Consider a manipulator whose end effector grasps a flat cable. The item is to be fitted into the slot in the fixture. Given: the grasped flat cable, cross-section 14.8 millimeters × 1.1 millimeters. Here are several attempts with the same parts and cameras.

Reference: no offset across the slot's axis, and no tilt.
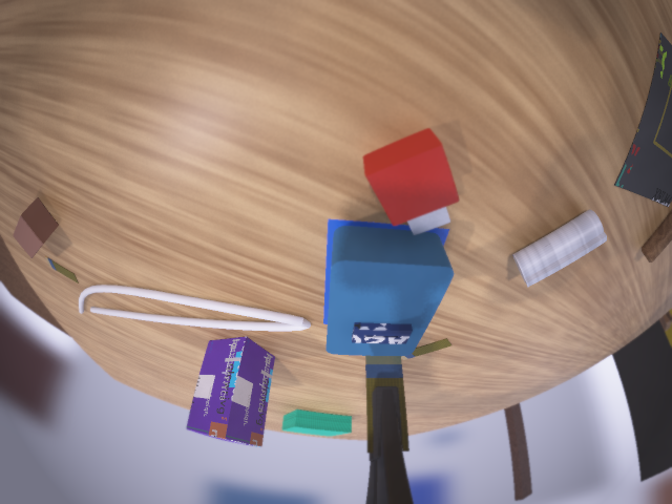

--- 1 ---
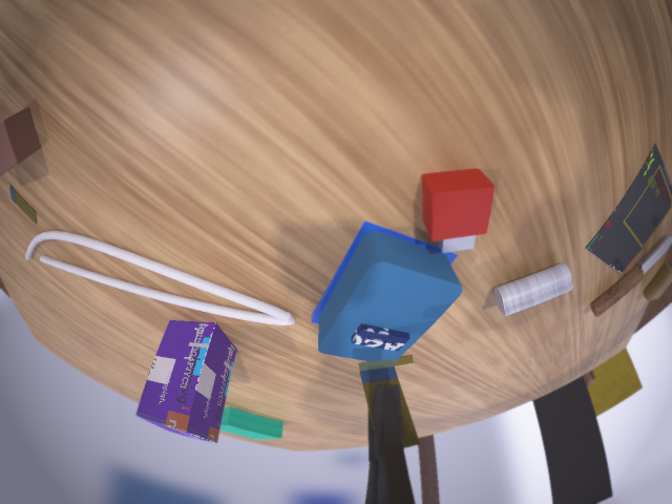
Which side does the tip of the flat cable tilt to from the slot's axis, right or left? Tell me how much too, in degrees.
8 degrees left

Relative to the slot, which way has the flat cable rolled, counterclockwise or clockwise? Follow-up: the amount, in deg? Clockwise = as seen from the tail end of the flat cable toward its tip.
18 degrees counterclockwise

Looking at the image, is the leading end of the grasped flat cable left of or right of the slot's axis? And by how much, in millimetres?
4 mm left
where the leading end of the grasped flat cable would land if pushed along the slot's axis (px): (372, 339)

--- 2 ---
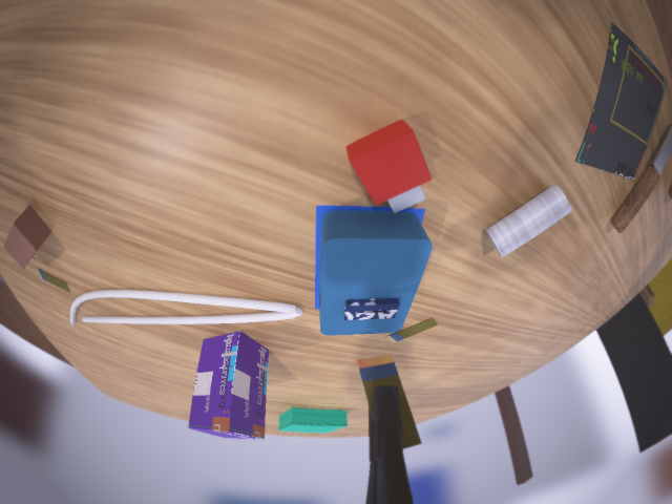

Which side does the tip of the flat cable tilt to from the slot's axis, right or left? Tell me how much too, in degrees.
7 degrees left

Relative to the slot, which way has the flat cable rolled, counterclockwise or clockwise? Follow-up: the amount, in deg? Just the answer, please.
0 degrees

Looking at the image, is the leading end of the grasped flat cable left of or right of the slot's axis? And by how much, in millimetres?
3 mm left
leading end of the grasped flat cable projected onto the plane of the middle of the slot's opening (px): (366, 312)

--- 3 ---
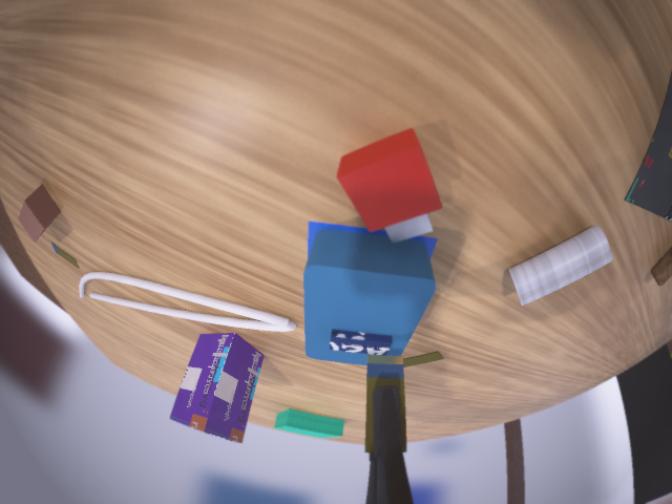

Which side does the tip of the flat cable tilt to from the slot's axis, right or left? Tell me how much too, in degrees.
2 degrees left

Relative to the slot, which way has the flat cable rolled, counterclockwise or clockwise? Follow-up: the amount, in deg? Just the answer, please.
1 degree counterclockwise

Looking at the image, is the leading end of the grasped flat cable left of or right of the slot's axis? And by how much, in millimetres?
11 mm right
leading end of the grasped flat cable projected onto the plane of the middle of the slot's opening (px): (385, 348)

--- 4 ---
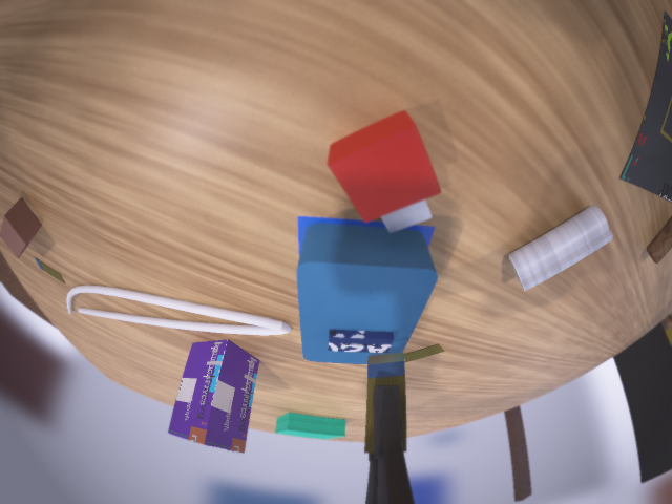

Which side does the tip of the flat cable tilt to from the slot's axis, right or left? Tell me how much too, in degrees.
3 degrees right

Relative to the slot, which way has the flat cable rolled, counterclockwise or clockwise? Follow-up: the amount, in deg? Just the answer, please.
22 degrees counterclockwise

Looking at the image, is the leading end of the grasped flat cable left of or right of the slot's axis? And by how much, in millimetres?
10 mm right
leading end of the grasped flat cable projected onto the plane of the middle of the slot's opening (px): (385, 350)
